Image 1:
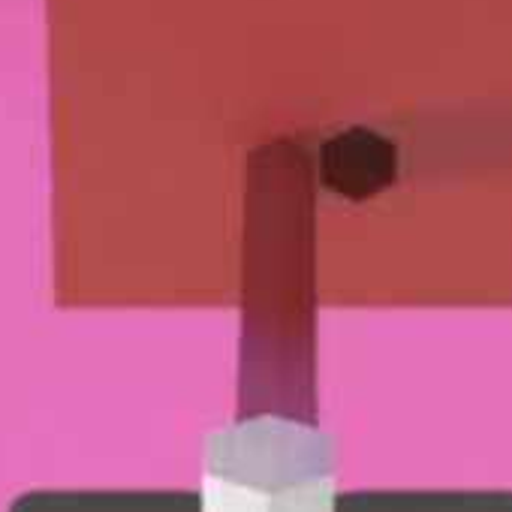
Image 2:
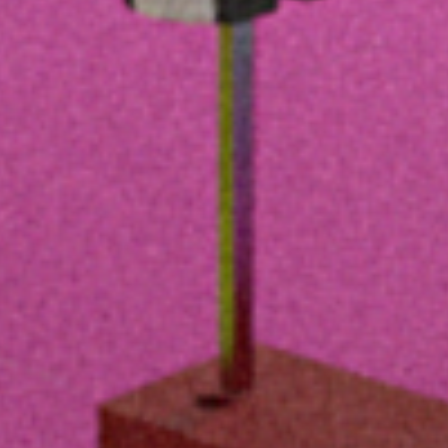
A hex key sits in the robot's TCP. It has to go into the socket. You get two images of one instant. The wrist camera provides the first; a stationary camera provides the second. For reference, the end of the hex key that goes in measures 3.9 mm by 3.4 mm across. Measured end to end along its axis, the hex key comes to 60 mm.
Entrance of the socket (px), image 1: (358, 165)
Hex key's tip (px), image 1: (280, 169)
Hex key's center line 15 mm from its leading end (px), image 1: (278, 321)
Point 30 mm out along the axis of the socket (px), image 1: (381, 492)
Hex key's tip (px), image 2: (237, 388)
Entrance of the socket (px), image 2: (212, 401)
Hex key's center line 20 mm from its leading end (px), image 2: (237, 191)
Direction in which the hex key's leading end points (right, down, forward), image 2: [0.02, 0.92, 0.39]
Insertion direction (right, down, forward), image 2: [0.00, 0.91, 0.41]
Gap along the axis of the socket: 0.2 mm
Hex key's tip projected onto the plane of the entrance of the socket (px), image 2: (237, 390)
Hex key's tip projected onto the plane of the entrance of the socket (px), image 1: (280, 167)

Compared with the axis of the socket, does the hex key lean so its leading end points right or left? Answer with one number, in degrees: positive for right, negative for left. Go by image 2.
+1

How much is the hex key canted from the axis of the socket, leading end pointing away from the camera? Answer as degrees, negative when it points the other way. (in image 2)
-1

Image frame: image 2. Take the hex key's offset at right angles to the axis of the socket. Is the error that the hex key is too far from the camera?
Yes

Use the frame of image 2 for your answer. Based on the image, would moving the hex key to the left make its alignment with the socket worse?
No

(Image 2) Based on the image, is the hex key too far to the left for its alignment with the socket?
No
